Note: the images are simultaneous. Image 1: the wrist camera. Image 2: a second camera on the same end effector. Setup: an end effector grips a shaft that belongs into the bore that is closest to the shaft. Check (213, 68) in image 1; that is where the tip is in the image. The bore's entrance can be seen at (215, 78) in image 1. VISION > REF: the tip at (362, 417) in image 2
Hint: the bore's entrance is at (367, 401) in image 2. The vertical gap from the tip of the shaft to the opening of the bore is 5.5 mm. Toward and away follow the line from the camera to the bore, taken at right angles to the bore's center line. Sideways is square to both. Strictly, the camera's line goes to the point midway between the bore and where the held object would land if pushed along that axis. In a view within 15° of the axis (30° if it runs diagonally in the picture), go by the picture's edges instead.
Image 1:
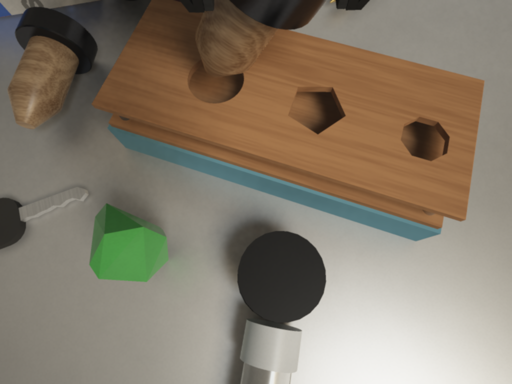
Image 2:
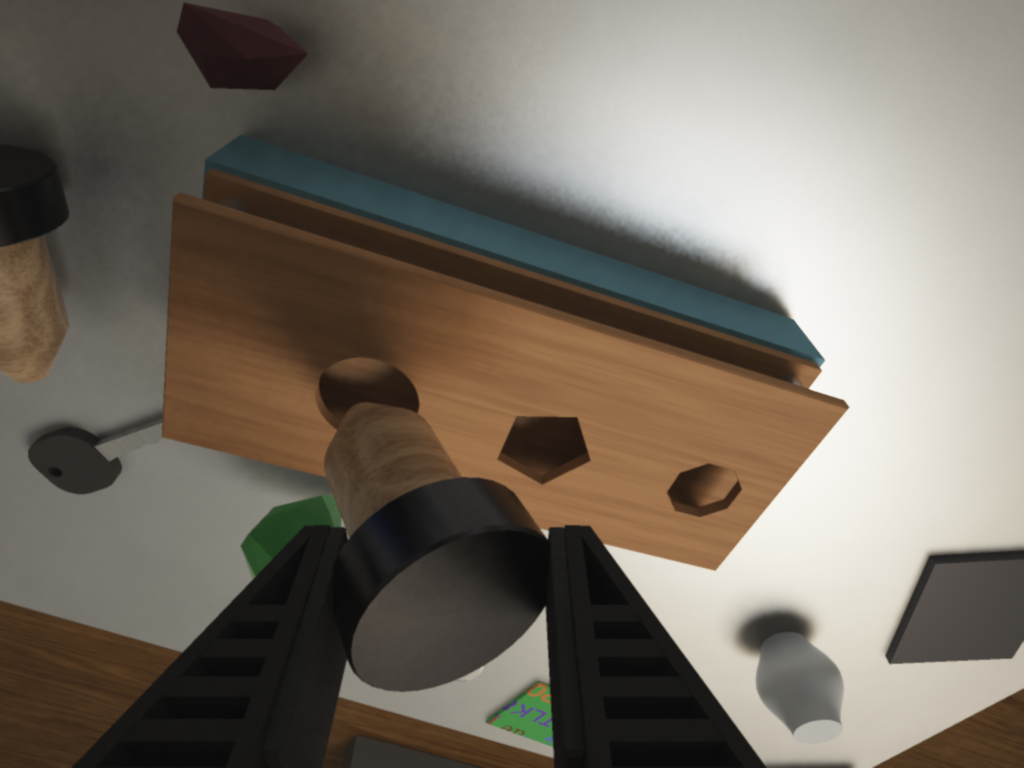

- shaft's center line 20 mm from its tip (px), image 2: (394, 480)
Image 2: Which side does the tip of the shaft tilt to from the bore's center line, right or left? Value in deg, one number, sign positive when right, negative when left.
-25
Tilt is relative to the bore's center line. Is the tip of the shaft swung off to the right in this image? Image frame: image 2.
No.
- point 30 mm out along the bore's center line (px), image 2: (333, 509)
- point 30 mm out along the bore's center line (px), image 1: (201, 11)
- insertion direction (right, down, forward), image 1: [0.01, 0.31, 0.95]
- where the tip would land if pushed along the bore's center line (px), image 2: (367, 400)
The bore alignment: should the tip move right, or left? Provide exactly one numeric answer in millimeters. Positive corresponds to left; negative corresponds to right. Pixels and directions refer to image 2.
0.0
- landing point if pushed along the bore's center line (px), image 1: (215, 78)
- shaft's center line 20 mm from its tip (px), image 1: (235, 29)
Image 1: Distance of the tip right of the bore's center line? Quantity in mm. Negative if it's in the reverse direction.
0.0
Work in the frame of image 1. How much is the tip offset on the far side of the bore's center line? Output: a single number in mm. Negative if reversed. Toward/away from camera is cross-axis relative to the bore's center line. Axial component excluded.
0.1
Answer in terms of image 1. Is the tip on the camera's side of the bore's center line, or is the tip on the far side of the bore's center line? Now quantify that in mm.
0.1 mm to the far side
